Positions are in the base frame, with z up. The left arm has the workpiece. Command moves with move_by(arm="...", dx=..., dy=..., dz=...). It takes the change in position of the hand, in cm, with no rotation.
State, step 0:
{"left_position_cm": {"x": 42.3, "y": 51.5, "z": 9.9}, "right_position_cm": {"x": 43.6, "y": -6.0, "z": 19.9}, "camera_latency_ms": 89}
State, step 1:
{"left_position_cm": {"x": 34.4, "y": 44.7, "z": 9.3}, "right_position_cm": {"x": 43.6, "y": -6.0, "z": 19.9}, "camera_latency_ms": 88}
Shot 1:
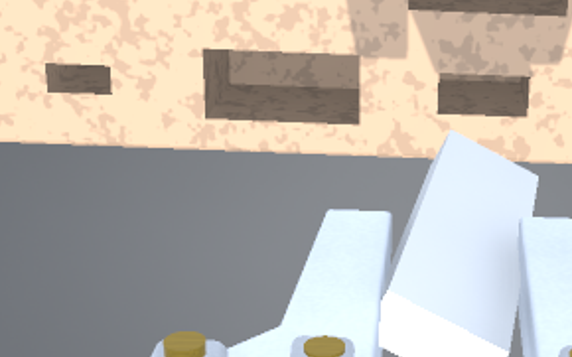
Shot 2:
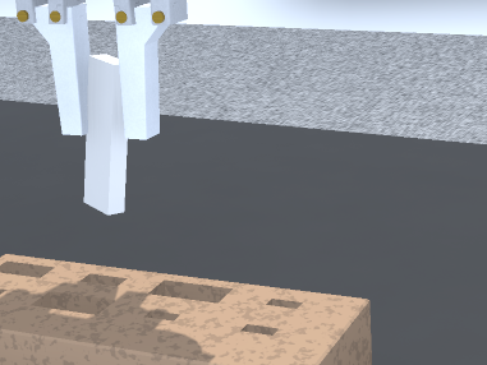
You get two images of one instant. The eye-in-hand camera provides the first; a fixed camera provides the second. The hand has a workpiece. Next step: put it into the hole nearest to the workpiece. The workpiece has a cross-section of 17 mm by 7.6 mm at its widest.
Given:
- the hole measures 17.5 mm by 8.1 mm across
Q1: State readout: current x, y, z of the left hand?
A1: {"x": 34.4, "y": 44.7, "z": 9.3}
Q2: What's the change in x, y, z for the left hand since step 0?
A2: {"x": -7.9, "y": -6.8, "z": -0.6}
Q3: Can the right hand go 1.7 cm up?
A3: move_by(arm="right", dx=0.0, dy=0.0, dz=1.7)
